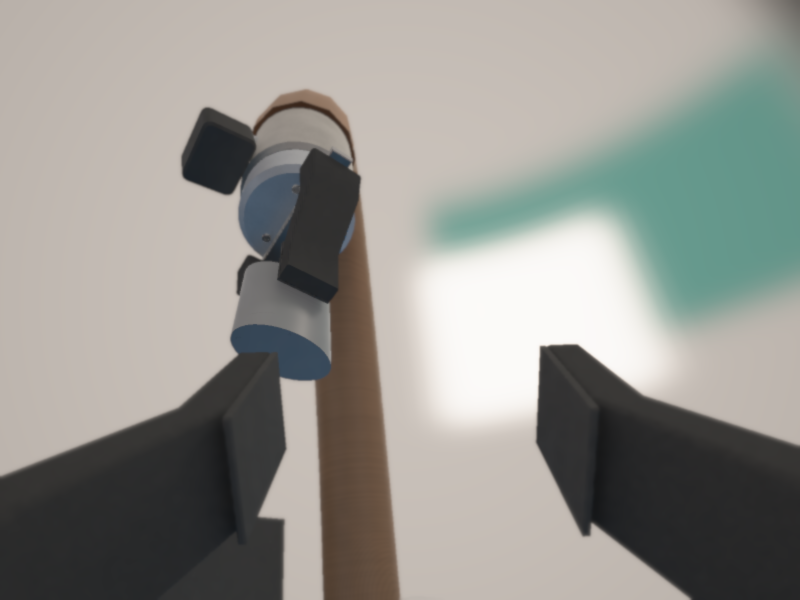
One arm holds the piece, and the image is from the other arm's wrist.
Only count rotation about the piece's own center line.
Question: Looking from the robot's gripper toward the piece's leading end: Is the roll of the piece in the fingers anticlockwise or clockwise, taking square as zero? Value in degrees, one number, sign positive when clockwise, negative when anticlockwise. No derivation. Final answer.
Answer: -1
